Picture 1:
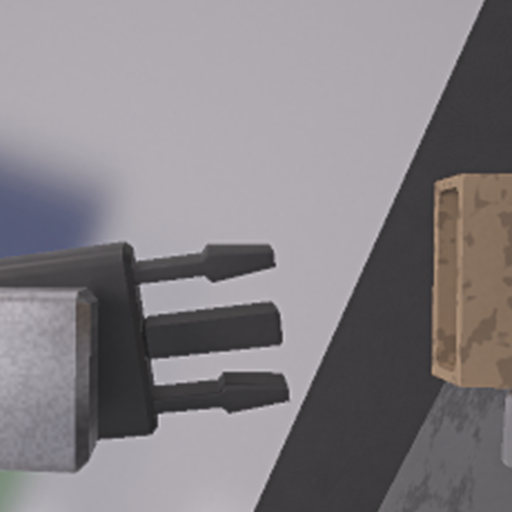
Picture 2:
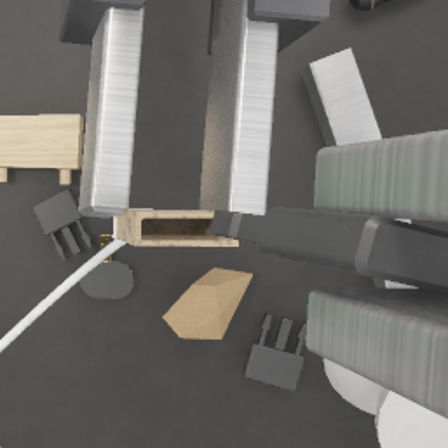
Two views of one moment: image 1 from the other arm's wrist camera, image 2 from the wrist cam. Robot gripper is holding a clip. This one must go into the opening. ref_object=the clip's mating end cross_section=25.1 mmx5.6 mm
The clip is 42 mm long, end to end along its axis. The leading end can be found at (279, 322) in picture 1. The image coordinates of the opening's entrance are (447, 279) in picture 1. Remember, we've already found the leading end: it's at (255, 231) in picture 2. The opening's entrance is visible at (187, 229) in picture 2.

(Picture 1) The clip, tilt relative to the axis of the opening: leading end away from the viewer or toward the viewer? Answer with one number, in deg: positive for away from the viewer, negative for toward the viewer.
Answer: -2
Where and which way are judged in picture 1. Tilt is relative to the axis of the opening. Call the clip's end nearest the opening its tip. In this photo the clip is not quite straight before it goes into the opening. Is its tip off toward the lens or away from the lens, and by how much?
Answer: Toward the lens, 2°
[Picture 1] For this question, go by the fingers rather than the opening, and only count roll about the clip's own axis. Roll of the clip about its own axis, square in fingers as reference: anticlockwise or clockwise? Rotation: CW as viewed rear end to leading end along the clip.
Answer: clockwise
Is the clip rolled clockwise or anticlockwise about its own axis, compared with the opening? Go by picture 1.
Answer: clockwise
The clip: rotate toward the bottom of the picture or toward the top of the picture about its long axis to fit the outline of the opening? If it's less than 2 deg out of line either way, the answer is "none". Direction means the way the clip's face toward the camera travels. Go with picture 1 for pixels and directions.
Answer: up
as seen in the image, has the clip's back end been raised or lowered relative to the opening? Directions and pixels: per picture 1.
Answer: it's been lowered.
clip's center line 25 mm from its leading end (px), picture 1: (110, 341)
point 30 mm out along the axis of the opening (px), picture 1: (233, 276)
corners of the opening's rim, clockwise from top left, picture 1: (439, 191), (458, 186), (455, 373), (436, 365)
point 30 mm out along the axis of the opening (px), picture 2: (241, 239)
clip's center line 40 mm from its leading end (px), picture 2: (434, 261)
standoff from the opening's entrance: 23 mm
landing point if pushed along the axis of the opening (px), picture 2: (210, 225)
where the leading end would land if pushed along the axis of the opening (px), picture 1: (449, 325)
